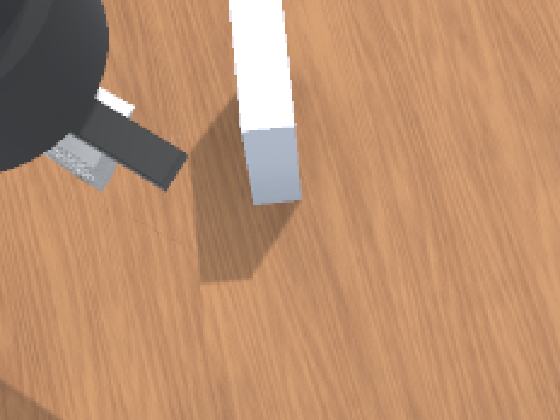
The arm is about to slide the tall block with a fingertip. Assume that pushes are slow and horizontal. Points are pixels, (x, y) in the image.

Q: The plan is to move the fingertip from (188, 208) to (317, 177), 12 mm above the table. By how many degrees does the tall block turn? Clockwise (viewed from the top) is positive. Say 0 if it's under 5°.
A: -43
